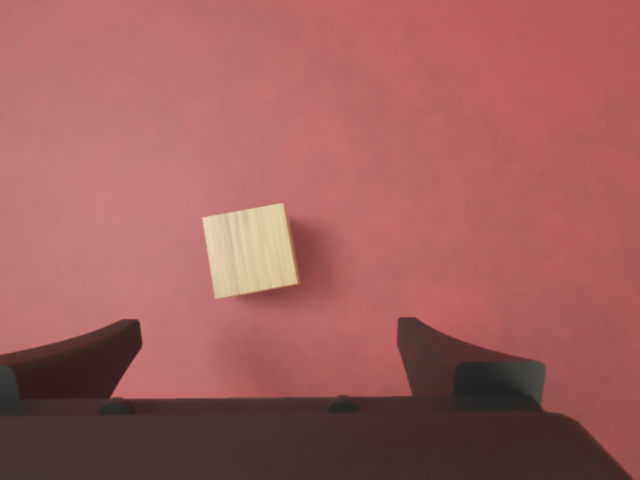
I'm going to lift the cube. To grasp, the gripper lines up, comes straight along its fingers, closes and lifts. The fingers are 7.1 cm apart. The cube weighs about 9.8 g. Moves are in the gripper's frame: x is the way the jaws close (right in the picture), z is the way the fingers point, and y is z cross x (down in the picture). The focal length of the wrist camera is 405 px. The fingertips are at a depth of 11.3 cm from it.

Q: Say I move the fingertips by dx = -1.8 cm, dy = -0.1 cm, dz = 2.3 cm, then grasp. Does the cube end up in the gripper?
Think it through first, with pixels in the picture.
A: Open fingertips: (116, 299) and (330, 297)
Their height above the table: 1.3 cm
Way in: clear.
The fingers overlap it by 1.1 cm from their tips.
They only catch its edge, so the first finger pushes it aside.
Answer: No.

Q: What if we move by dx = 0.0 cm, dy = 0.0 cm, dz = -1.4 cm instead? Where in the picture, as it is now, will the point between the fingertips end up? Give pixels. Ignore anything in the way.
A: (263, 358)

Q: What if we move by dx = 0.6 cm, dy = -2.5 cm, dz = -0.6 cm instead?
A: (288, 249)

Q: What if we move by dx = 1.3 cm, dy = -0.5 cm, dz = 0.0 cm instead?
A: (314, 314)

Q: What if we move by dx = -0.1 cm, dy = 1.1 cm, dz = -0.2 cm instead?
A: (265, 371)

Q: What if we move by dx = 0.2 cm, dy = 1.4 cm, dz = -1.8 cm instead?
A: (270, 417)

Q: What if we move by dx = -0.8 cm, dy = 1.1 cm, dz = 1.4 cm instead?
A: (250, 345)

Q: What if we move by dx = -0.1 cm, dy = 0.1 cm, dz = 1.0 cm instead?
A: (268, 318)
